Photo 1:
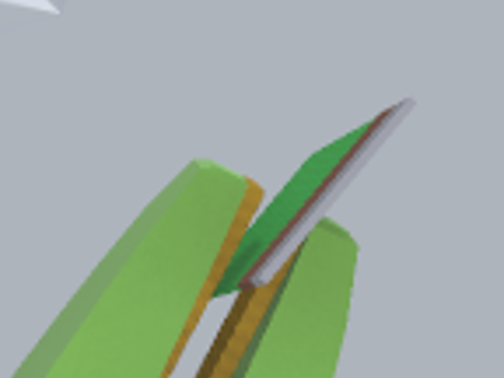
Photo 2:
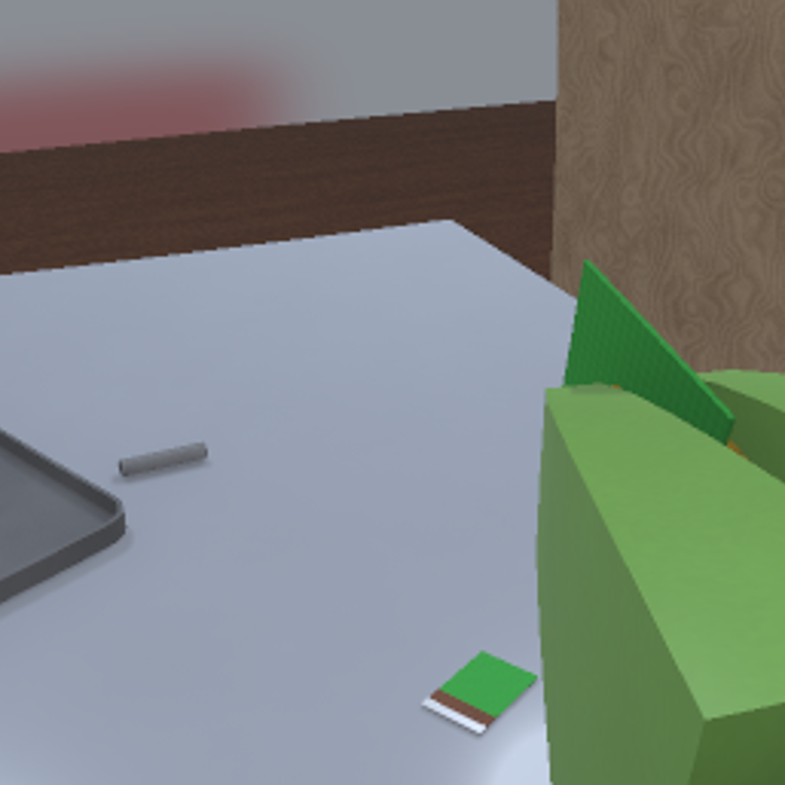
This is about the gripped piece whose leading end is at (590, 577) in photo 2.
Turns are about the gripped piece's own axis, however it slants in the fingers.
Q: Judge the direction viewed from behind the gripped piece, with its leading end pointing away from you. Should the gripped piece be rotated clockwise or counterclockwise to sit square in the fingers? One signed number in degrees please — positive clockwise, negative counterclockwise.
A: 15.0

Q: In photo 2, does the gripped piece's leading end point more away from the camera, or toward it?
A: Away

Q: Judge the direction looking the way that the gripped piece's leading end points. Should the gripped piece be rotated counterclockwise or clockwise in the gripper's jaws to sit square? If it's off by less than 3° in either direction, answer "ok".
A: Clockwise
